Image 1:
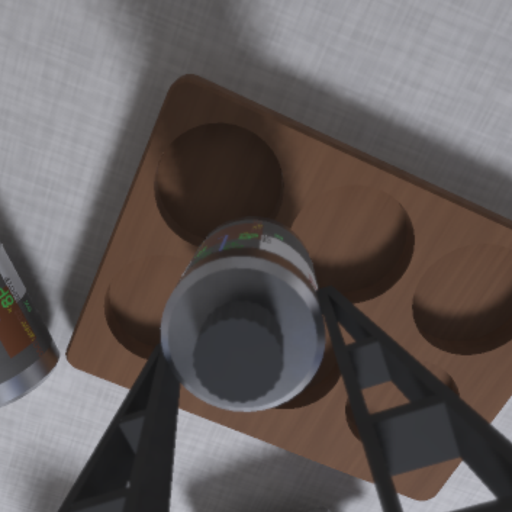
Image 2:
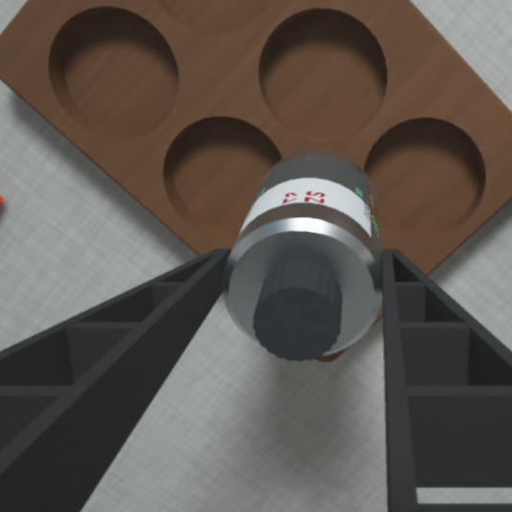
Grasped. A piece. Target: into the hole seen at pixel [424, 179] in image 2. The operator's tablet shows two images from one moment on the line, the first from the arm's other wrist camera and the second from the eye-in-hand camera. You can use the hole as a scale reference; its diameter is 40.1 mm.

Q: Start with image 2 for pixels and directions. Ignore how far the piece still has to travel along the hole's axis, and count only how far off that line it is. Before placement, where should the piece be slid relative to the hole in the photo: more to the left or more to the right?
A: It should be slid more to the right.
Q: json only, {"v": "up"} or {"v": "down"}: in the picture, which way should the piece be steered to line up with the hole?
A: {"v": "up"}
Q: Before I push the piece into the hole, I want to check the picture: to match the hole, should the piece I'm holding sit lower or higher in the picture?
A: higher
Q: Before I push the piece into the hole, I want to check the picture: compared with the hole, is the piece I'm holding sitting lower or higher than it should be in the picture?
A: lower
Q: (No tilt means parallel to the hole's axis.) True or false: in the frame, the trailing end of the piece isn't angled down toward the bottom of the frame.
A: False
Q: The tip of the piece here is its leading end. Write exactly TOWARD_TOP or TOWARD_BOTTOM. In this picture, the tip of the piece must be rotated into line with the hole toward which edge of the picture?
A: TOWARD_BOTTOM
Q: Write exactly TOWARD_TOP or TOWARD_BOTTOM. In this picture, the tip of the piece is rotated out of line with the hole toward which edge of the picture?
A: TOWARD_TOP
